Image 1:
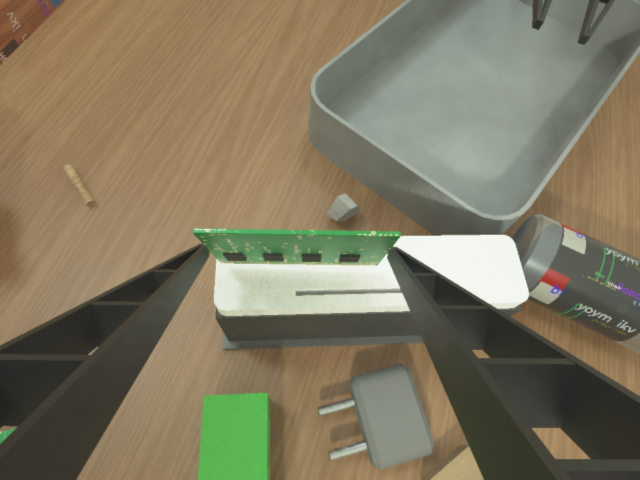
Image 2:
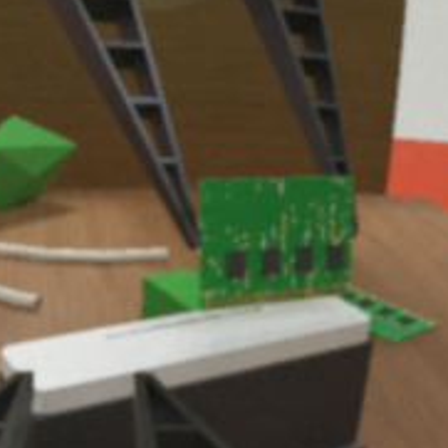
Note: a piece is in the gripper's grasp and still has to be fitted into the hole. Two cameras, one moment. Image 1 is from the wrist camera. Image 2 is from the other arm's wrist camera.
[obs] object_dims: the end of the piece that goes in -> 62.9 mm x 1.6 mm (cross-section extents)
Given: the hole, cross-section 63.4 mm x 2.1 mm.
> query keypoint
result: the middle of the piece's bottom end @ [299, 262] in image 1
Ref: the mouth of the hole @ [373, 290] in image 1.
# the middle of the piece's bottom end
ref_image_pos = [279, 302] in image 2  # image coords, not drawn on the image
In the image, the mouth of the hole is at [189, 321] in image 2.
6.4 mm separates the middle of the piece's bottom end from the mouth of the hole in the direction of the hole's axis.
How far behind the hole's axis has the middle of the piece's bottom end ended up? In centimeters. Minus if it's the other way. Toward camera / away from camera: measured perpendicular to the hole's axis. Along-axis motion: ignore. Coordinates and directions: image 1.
0.01
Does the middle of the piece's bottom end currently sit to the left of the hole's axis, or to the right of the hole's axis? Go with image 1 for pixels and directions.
Left
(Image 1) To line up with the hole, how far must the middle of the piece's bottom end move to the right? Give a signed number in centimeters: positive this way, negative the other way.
3.18
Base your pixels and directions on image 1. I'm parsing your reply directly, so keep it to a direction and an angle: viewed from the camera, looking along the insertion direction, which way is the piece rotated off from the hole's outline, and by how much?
clockwise 3°
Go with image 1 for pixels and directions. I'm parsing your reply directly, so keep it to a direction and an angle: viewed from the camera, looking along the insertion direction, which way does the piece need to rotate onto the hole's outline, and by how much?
counterclockwise 3°
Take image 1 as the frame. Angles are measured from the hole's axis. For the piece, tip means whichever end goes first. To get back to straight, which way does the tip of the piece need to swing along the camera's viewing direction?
Toward the camera
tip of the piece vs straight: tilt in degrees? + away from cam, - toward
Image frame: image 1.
+11°
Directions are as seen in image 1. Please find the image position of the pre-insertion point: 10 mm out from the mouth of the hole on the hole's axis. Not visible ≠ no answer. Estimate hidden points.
[377, 282]
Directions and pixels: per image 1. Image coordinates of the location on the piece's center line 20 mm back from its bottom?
[298, 250]
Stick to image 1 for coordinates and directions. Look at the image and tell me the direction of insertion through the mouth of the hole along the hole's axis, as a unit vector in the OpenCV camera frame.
[-0.07, 0.44, 0.89]
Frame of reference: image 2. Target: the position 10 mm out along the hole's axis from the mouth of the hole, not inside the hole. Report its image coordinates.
[190, 294]
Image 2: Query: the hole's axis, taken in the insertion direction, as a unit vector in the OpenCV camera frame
[-0.03, 0.89, 0.45]
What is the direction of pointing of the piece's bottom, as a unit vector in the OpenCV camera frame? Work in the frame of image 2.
[0.02, 0.96, 0.27]
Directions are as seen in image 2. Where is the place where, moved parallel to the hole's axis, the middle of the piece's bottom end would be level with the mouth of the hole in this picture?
[277, 318]
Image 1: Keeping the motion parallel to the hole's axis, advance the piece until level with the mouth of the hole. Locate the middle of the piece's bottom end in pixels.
[299, 268]
